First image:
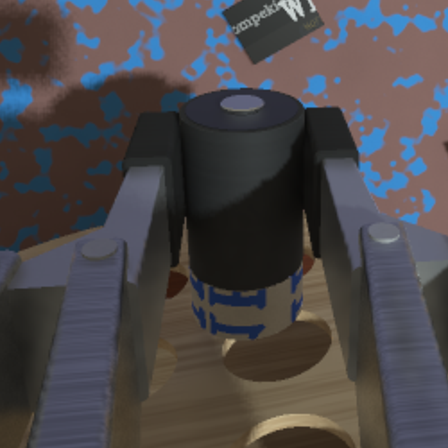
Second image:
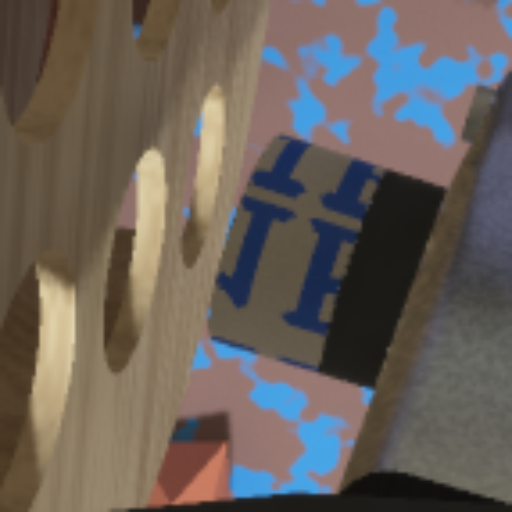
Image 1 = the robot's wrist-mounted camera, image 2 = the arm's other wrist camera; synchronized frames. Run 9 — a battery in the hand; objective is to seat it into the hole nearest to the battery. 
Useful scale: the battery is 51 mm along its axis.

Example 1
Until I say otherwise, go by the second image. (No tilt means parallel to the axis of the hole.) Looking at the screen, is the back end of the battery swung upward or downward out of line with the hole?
downward
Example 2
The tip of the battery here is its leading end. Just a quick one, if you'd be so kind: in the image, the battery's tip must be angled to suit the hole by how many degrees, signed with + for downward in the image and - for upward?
+8°
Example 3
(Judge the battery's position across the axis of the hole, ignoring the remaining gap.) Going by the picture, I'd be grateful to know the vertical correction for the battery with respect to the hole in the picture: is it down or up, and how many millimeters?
Down, 5 mm
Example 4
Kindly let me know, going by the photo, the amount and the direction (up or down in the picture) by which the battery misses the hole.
Up, 5 mm
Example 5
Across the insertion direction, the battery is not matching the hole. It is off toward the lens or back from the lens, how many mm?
Toward the lens, 2 mm.
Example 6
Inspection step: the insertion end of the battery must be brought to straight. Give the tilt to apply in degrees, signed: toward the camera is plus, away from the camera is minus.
2°
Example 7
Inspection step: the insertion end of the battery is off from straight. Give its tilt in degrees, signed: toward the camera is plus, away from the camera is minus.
-2°
